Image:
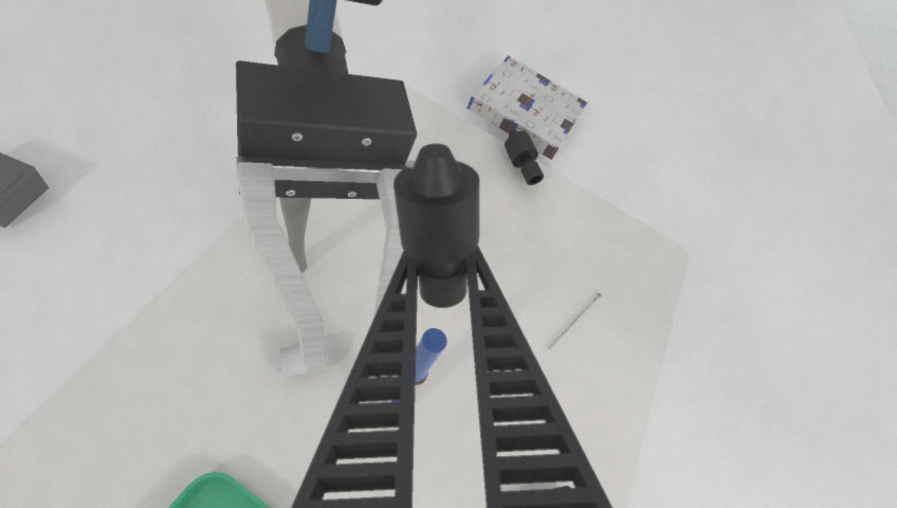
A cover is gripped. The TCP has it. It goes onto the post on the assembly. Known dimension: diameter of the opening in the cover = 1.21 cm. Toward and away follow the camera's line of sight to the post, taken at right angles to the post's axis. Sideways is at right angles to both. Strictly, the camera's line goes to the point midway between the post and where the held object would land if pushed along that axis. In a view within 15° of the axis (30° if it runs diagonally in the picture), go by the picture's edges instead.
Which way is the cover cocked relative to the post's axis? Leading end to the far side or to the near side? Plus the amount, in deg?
Near side, 9°

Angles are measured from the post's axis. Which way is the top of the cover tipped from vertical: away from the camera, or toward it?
away

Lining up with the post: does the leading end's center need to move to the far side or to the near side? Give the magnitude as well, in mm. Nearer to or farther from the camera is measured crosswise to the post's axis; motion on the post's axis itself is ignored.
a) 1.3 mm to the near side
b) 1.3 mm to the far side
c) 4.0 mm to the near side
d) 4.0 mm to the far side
c

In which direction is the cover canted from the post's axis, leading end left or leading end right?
Right

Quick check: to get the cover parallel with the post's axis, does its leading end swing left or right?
Left

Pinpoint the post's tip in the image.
[434, 340]

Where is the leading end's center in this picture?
[443, 291]

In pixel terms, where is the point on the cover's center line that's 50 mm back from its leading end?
[436, 177]

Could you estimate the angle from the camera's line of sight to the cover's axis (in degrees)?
45°

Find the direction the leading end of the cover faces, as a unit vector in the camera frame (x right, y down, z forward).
[0.04, 0.75, 0.66]

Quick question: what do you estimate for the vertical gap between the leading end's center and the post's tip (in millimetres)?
33.3 mm

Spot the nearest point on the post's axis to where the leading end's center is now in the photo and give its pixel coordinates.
[454, 308]

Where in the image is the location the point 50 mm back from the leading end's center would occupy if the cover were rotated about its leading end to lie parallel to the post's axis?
[484, 216]

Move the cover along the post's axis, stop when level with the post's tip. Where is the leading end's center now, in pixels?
[425, 324]
